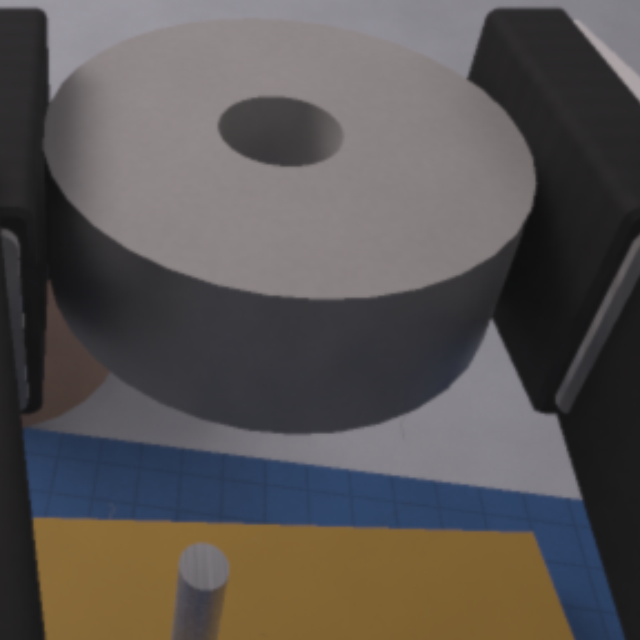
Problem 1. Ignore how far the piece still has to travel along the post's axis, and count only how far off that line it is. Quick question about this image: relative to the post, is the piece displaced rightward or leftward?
It's displaced rightward.
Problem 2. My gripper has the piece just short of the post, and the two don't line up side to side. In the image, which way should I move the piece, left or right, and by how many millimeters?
Left, 1.3 mm
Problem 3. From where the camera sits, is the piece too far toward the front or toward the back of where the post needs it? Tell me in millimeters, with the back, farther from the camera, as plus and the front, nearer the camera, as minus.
+2.0 mm
